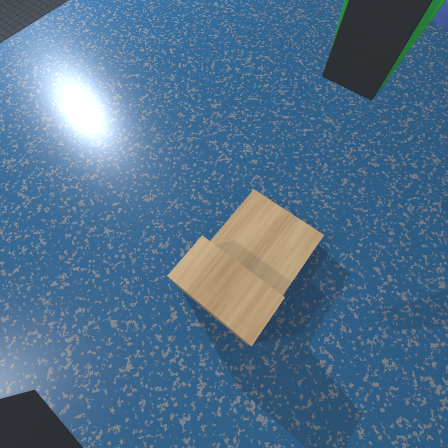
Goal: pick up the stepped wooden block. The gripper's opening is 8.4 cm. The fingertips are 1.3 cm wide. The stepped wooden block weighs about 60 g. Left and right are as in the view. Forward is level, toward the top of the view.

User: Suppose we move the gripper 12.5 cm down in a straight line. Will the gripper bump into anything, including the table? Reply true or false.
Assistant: true
